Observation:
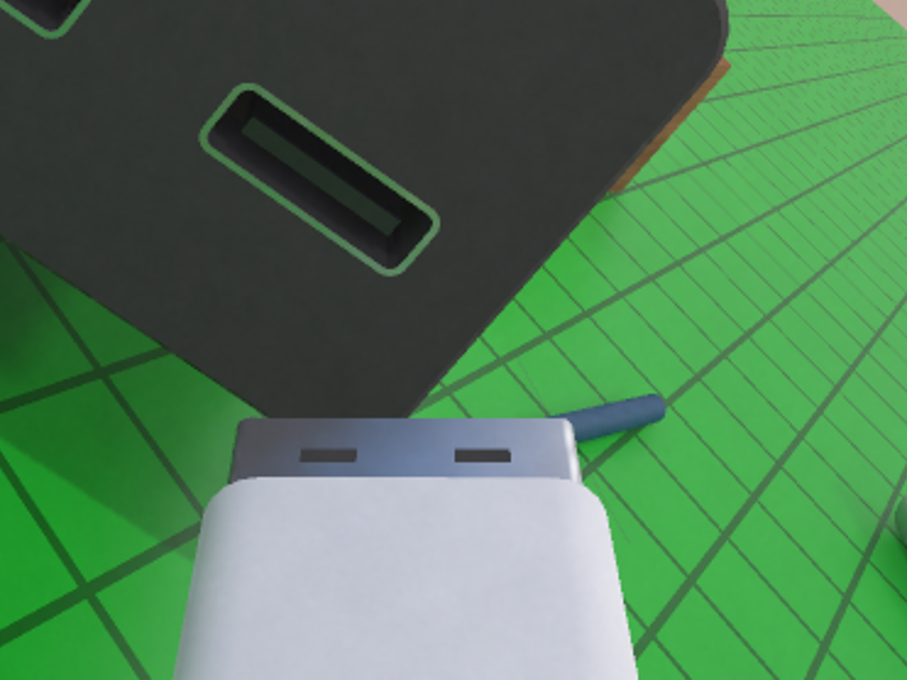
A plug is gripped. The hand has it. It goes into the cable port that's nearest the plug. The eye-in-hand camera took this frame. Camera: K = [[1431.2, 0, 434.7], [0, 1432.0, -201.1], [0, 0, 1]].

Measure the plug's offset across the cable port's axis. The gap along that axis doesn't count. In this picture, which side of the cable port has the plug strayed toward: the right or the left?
It has strayed toward the right.
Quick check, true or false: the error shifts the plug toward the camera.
True
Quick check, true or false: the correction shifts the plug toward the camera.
False
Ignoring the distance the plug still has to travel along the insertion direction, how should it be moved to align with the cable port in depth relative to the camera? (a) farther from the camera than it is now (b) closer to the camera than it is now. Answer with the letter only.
a
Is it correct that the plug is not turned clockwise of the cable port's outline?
Yes
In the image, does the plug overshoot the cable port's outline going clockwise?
No.
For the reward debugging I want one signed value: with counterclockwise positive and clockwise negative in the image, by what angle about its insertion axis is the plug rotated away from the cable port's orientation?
36.9°
